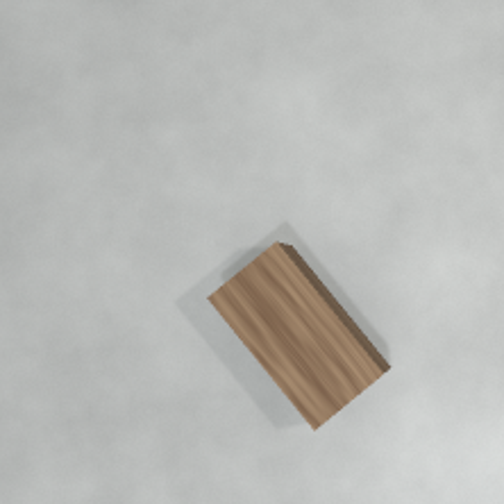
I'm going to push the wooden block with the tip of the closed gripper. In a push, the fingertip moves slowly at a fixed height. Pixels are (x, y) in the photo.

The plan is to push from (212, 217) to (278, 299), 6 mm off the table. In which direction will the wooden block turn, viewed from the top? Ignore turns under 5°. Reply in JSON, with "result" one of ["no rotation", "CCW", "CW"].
{"result": "no rotation"}
